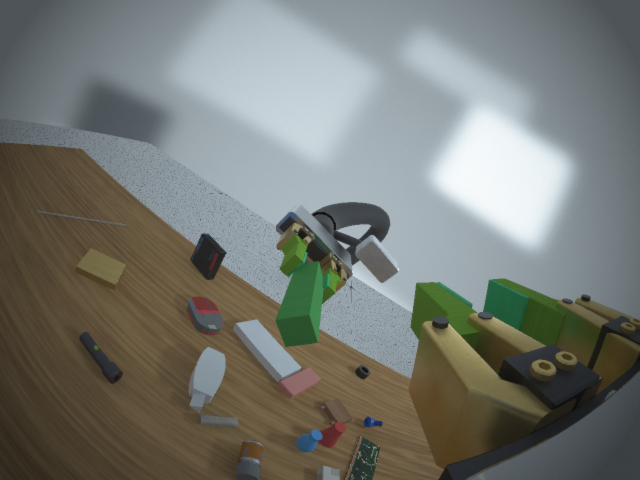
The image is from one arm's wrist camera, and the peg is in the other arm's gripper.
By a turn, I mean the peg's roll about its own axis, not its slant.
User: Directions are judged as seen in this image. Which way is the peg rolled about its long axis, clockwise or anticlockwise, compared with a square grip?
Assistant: Clockwise
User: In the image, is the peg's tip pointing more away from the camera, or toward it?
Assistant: Toward
